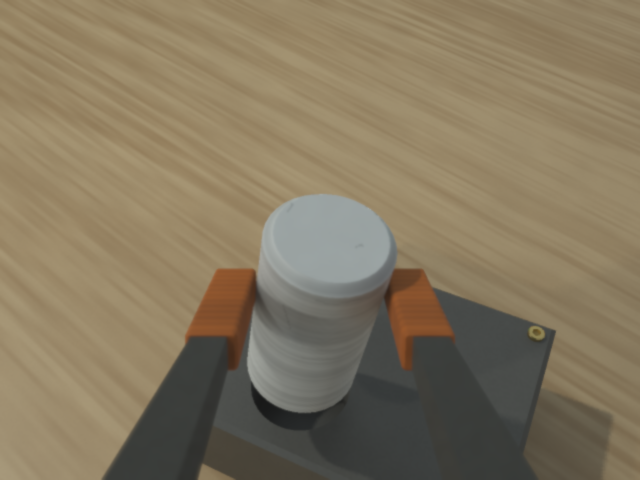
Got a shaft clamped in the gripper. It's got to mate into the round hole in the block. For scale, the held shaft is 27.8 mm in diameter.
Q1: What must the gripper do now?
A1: Tilt the shaft's rear end 8.3° left, pivoting on its bottom. Move the shaft 4.6 mm away from the camera. Then slide it straight in.

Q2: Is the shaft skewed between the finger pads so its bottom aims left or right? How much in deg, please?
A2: left, 8.3°

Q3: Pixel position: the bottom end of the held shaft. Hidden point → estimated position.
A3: [300, 366]

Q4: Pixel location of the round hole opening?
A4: [300, 383]

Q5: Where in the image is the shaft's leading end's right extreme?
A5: [345, 367]

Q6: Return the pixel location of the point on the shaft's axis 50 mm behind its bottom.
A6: [331, 239]

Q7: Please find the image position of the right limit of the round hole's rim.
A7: [350, 380]

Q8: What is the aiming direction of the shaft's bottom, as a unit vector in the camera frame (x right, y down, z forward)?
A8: [-0.14, 0.66, 0.74]

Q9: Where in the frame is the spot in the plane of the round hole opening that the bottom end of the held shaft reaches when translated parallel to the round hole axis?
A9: [302, 398]
